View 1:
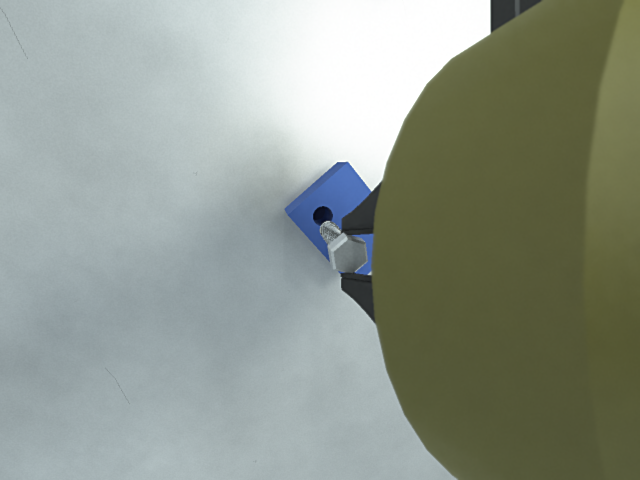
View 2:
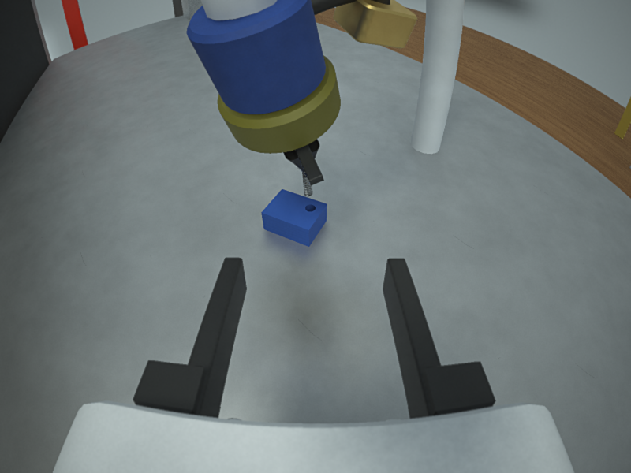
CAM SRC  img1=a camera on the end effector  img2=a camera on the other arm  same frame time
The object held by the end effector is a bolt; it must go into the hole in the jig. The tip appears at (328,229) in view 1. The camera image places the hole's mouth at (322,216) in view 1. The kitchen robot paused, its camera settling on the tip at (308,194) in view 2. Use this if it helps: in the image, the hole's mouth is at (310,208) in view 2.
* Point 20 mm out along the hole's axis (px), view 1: (331,223)
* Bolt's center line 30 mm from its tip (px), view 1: (347,253)
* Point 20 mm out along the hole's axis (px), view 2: (310,191)
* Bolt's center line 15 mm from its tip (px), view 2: (307,180)
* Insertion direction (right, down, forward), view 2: [0.00, 0.68, 0.73]
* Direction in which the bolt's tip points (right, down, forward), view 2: [0.07, 0.74, 0.67]
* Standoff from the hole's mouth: 13.8 mm
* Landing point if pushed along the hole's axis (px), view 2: (308,205)
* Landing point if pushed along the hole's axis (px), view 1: (322,224)
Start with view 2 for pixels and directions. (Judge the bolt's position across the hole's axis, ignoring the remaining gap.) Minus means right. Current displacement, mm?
1.2 mm
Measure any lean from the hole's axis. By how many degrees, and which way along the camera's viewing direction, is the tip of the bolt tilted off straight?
5° toward the camera
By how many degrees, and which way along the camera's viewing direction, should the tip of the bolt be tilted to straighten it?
5° away from the camera
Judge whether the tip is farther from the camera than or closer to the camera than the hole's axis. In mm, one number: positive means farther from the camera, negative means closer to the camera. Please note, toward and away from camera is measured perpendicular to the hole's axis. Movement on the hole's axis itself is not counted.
3.5
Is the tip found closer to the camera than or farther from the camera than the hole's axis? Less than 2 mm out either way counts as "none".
Farther
